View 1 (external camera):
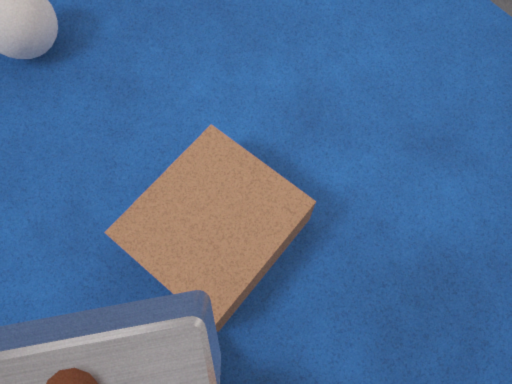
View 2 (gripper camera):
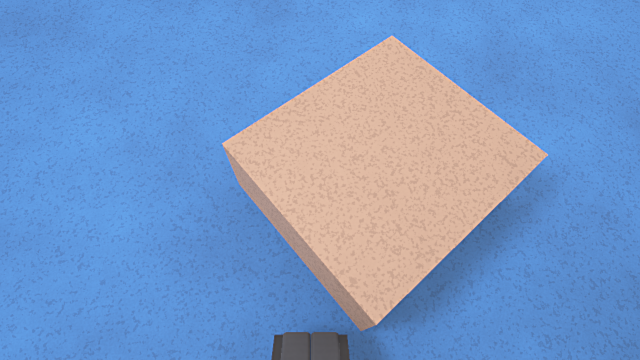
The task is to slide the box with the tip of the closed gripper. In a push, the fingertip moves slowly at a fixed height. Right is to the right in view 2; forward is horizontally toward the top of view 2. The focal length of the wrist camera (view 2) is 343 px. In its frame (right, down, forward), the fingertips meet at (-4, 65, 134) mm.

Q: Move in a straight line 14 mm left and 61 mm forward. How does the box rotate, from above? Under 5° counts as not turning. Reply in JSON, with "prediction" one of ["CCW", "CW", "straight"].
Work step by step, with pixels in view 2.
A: The push goes from (310, 345) to (282, 201).
In view 2, it goes mostly up.
The center of mass is at (377, 170). Projected to the push's height, it's at (374, 179).
The push's line passes left of the center of mass.
Pushing up, left of the center of mass, turns it clockwise.
Answer: {"prediction": "CW"}
